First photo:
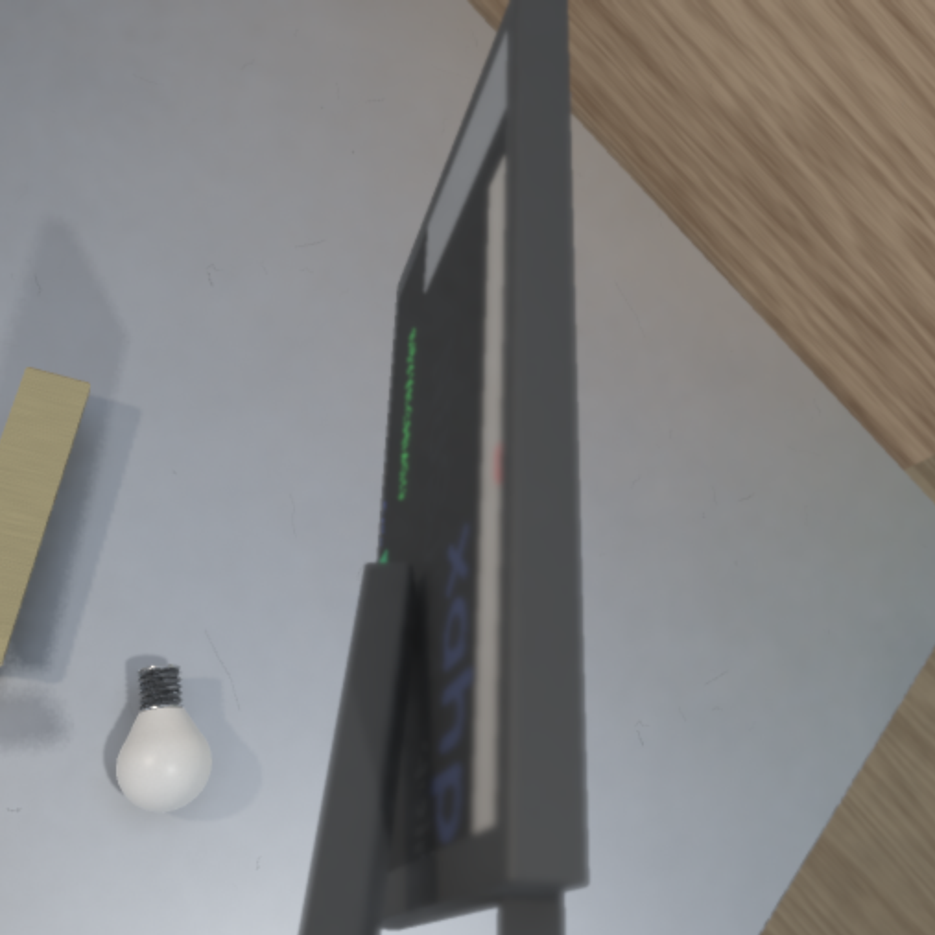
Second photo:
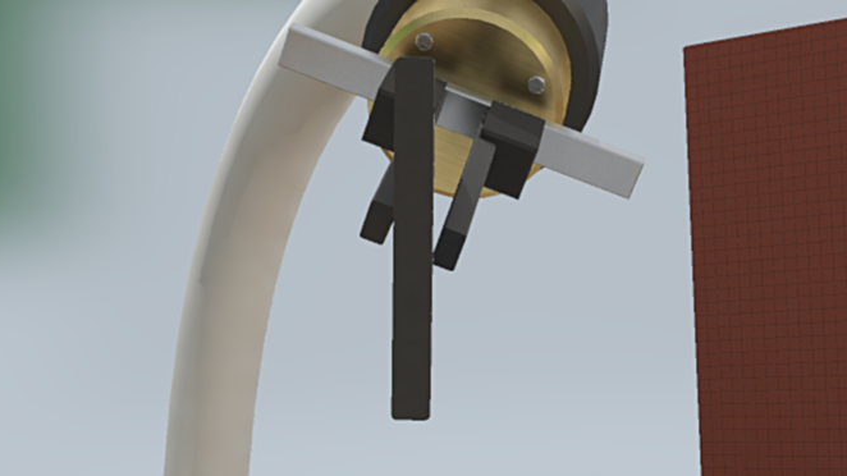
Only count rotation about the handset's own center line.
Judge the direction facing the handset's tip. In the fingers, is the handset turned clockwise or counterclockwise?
counterclockwise

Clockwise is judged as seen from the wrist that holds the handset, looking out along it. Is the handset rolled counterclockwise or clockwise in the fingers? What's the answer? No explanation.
clockwise
